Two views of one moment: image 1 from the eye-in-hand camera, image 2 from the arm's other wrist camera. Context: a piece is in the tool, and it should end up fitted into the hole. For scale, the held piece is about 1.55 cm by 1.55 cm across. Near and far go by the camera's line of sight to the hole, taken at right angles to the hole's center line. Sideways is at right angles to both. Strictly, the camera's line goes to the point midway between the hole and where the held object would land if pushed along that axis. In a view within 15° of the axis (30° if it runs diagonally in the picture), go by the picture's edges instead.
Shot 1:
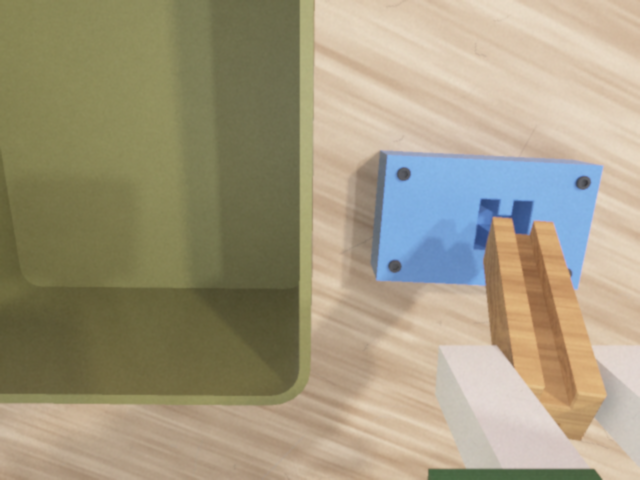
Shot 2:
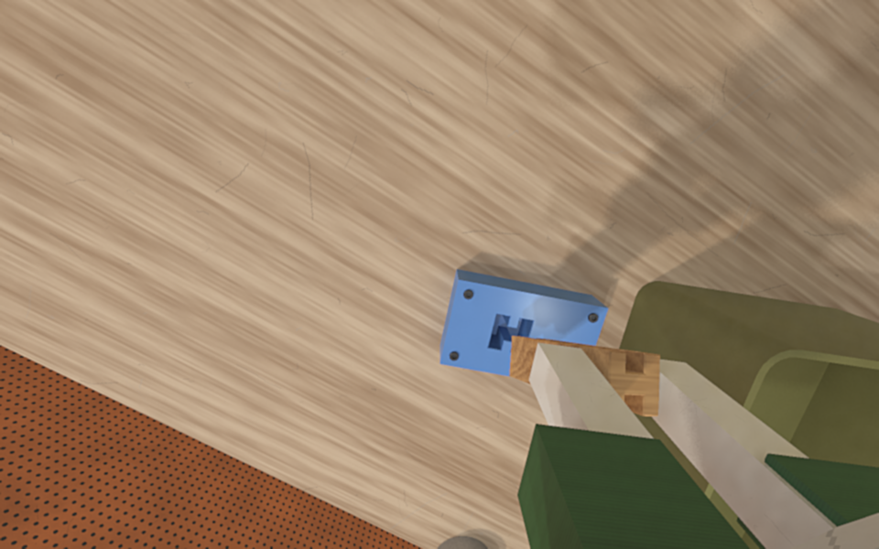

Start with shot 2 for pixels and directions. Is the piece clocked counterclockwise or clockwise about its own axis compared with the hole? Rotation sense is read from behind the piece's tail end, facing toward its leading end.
Counterclockwise
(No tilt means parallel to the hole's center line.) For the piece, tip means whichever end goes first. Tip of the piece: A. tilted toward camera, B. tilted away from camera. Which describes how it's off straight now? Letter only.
B
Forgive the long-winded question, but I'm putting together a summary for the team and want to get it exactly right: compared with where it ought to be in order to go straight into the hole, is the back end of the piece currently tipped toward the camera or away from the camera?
Toward
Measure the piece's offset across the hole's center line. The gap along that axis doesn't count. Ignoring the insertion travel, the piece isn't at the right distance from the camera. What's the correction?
Bring it closer to the camera.
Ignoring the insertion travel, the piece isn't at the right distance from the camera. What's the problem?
It's too far from the camera.
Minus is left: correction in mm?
-2.8 mm
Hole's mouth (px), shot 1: (503, 225)
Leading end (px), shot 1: (516, 241)
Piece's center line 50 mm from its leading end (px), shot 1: (545, 391)
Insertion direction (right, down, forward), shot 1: [0.00, -0.27, 0.96]
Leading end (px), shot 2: (528, 357)
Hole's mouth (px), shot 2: (510, 334)
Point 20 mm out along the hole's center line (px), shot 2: (520, 356)
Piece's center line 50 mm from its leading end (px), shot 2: (620, 380)
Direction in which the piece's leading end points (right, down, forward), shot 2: [-0.25, 0.09, 0.96]
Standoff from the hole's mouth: 19.2 mm
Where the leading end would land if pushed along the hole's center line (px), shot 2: (518, 336)
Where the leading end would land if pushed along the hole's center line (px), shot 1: (492, 225)
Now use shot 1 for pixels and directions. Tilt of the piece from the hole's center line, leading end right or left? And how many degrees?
Right, 12 deg
